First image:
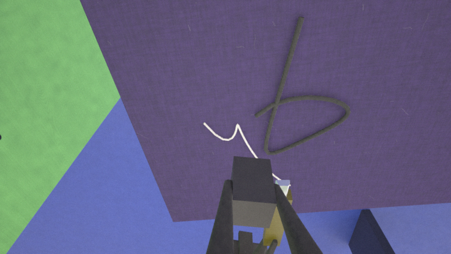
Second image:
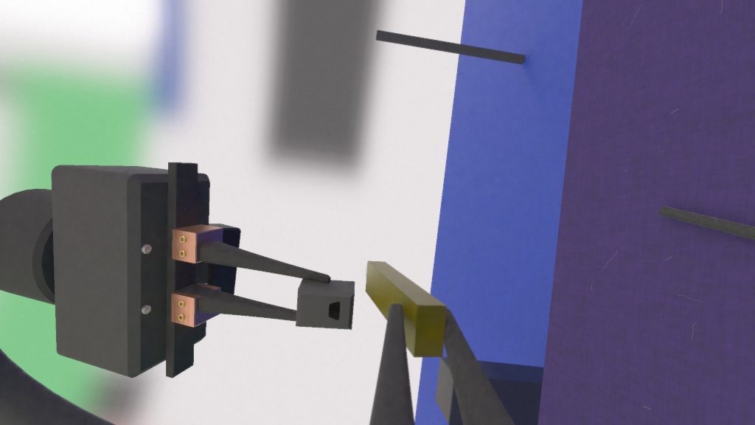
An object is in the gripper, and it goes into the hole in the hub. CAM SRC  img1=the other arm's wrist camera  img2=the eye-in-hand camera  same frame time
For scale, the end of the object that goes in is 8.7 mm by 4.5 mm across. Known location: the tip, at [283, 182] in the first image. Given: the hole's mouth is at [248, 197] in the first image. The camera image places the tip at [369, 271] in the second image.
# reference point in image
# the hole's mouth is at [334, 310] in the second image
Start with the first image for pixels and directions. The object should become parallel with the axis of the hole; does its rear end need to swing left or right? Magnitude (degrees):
left, 4 degrees

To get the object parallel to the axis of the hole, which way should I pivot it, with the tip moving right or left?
right
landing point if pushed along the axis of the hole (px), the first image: [284, 179]
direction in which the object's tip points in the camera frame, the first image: [-0.05, -0.73, -0.69]
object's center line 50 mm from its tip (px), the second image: [395, 296]

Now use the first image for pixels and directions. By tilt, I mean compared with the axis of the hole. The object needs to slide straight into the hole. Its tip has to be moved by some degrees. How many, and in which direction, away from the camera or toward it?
9 degrees, away from the camera.

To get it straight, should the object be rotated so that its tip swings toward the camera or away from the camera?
Away from the camera
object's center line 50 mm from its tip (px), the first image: [275, 221]

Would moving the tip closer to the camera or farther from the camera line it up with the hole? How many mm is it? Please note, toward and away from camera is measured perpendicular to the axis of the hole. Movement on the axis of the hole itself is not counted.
closer, 21.1 mm
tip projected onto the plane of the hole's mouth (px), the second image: [369, 269]
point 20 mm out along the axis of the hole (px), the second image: [331, 328]
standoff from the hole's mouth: 3.3 mm
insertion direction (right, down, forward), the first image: [0.07, -0.81, -0.58]

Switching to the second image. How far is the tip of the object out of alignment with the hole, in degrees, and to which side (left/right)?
8 degrees, left

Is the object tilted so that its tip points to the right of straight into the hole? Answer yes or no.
no
